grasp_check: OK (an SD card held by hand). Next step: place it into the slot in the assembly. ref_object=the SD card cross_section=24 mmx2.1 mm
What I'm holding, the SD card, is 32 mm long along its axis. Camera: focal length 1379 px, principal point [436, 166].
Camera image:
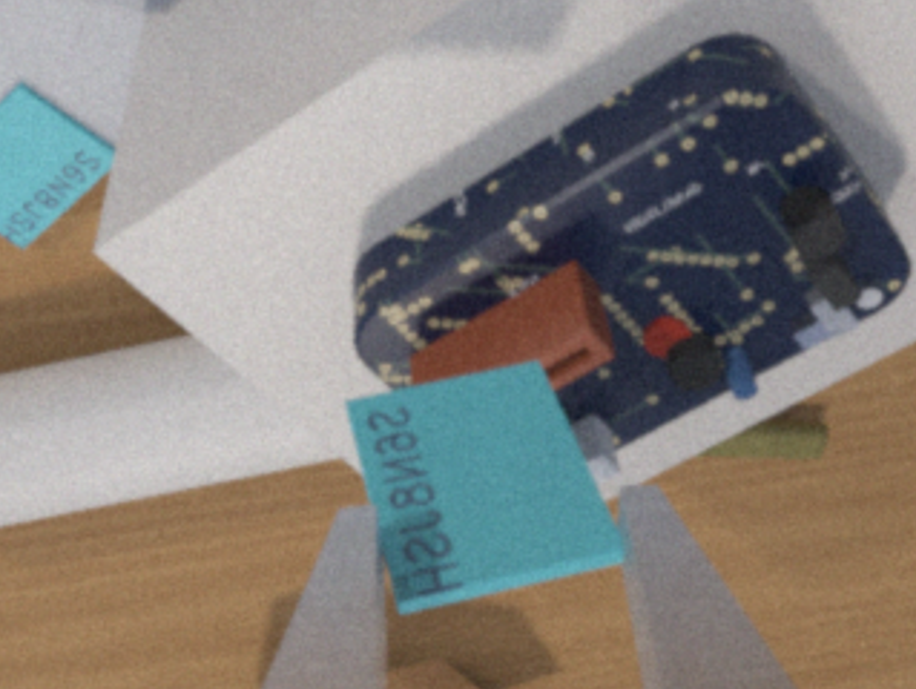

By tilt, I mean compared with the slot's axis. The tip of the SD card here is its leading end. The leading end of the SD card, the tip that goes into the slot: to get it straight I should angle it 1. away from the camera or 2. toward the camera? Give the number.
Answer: 2

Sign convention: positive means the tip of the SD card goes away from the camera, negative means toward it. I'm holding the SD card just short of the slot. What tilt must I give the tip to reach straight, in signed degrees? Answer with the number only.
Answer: -5

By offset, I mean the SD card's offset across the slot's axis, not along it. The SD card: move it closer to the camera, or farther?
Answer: Farther

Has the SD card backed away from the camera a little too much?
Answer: No

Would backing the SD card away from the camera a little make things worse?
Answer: No

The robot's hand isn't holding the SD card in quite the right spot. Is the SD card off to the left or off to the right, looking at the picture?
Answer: It's off to the left.

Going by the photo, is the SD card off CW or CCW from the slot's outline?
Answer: It's off 33° CW.

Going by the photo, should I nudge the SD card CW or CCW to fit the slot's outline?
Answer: Nudge it 33° CCW.

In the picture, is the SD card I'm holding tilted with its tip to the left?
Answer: Yes

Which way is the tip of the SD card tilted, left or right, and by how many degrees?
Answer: Left, 10 degrees
